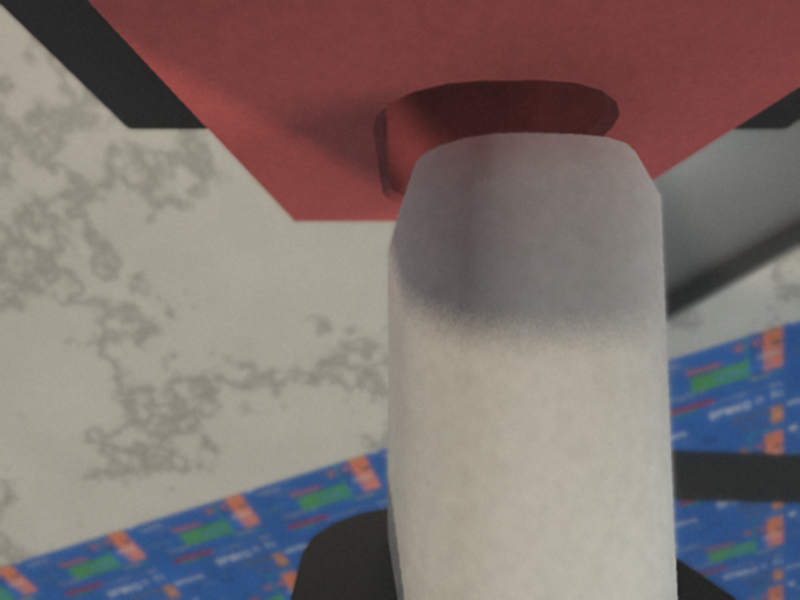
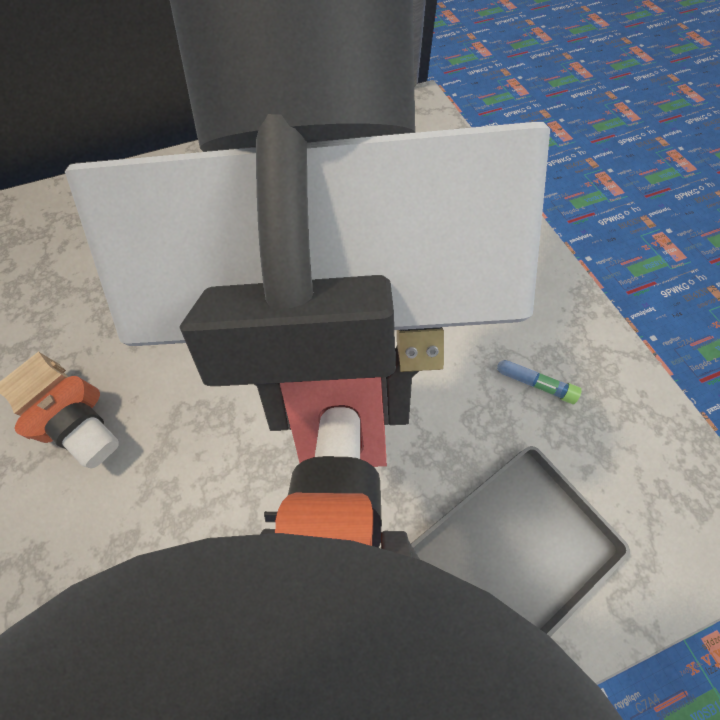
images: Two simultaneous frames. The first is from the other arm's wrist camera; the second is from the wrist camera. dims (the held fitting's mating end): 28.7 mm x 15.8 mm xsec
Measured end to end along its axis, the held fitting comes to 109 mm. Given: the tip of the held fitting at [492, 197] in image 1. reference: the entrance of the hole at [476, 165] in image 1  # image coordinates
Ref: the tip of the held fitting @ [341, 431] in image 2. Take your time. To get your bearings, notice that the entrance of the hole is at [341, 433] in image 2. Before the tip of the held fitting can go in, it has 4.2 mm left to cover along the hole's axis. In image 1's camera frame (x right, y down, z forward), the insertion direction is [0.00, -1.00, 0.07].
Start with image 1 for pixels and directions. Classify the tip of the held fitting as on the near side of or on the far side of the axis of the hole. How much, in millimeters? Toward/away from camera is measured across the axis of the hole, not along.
Near side, 4.7 mm
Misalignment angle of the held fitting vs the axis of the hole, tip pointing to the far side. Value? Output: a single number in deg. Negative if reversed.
0
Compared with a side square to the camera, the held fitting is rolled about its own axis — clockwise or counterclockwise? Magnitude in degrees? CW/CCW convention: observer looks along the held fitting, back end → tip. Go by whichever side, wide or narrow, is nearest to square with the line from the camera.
Clockwise, 15°
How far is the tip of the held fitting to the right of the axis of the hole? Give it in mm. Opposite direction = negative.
1.3
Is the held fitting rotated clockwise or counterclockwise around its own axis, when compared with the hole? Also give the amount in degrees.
Clockwise, 5°
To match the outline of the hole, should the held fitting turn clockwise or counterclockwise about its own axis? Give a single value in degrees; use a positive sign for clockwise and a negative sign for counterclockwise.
-5
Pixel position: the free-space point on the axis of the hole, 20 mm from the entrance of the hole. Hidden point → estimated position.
[479, 389]
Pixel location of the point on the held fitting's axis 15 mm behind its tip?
[495, 386]
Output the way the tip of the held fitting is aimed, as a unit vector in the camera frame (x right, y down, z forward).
[0.00, -1.00, 0.07]
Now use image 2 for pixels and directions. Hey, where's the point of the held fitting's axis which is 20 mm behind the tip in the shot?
[337, 469]
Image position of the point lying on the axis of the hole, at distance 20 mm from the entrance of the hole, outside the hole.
[338, 469]
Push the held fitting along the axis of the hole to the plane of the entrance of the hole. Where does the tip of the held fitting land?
[341, 424]
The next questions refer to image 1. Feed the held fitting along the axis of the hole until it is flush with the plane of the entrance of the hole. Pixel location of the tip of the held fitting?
[491, 145]
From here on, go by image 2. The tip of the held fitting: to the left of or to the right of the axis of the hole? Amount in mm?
Left, 0.3 mm
